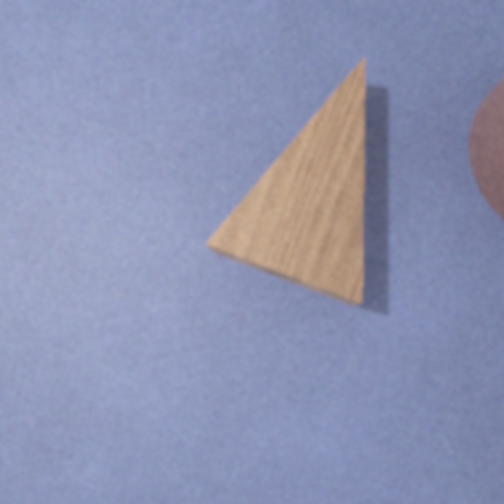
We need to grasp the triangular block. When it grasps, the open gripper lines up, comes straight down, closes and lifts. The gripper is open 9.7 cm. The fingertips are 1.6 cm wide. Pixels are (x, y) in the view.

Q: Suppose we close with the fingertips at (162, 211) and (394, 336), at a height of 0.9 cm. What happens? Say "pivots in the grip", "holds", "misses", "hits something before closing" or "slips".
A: holds
